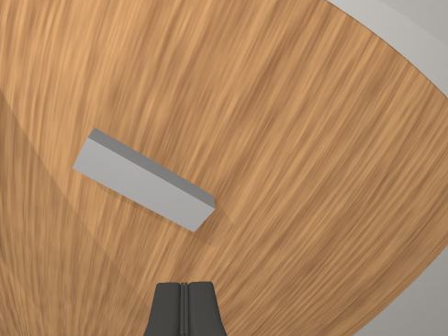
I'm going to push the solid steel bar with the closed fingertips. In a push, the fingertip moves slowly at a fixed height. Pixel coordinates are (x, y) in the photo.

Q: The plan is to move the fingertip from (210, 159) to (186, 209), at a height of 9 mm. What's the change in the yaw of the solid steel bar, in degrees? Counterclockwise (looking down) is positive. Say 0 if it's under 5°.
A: -28
